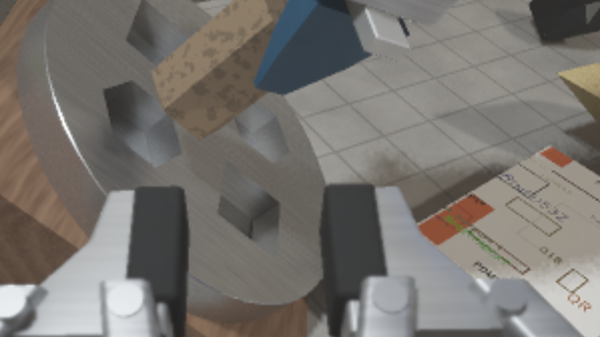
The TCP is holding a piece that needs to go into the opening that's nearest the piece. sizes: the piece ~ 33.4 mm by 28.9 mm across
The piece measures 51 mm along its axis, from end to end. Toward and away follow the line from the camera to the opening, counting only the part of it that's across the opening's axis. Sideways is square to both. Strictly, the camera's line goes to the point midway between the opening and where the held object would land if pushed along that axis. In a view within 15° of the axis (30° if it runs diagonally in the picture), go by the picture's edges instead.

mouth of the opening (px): (143, 122)
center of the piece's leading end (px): (186, 100)
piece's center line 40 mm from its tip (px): (268, 34)
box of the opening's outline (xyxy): [103, 81, 180, 165]
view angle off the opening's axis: 56 degrees
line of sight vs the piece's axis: 60 degrees
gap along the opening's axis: 19.8 mm
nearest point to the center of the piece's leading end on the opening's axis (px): (179, 92)
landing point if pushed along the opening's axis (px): (150, 130)
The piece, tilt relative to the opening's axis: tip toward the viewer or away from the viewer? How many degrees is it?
0 degrees
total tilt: 0 degrees
